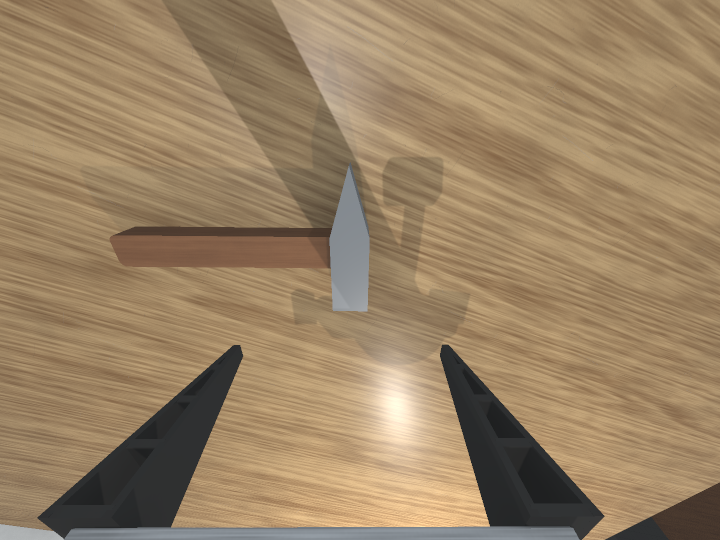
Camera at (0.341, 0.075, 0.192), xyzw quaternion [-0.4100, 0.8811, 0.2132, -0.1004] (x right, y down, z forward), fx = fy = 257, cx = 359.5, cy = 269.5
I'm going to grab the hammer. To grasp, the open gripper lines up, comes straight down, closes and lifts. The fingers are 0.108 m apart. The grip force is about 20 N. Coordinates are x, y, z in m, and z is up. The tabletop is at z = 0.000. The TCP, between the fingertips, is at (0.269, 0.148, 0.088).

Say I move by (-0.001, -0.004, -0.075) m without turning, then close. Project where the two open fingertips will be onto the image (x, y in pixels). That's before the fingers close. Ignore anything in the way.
(284, 280) and (419, 279)

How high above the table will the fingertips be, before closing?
0.013 m

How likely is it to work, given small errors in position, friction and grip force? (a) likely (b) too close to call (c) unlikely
a

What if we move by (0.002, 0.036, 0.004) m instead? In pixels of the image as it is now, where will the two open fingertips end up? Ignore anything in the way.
(195, 384) and (385, 383)

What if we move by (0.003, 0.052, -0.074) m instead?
(235, 314) and (362, 313)

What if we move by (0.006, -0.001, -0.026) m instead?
(251, 313) and (424, 312)

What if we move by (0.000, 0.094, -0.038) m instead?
(186, 371) and (324, 371)

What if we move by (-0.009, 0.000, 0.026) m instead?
(234, 402) and (466, 401)

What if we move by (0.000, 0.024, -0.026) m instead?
(234, 339) and (398, 339)

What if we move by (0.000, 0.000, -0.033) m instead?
(262, 314) and (426, 313)

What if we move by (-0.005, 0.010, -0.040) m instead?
(262, 319) and (416, 319)
